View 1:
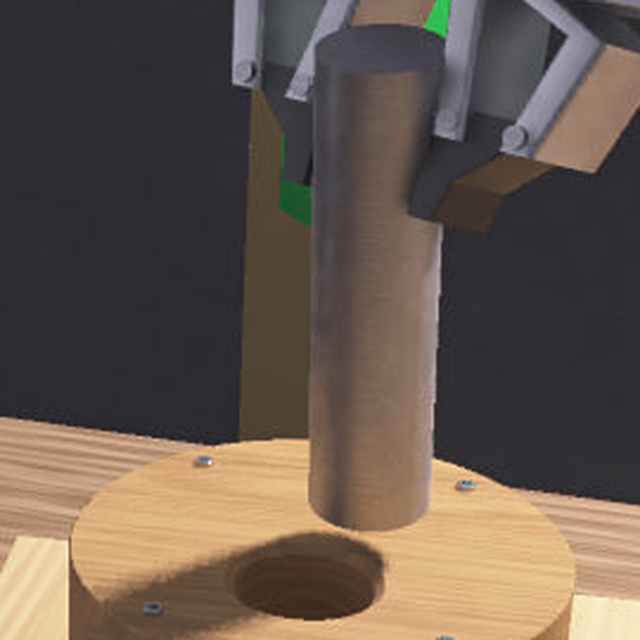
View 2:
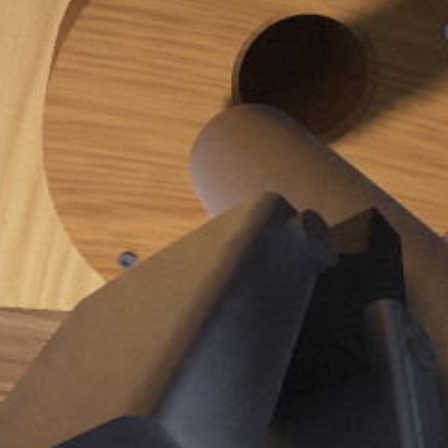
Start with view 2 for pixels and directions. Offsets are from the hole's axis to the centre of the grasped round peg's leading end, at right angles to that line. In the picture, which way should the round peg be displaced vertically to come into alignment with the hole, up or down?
Up

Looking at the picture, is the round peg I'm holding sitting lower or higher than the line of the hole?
lower

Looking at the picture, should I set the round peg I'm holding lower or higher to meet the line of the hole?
higher

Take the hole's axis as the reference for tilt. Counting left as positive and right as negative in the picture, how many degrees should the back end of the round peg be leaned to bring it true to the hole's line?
3°

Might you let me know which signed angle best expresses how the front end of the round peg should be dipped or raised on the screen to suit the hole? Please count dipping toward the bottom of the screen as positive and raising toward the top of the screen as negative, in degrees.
-5°

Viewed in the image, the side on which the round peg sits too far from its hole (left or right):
Left

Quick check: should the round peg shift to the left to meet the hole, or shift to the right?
It should shift to the right.
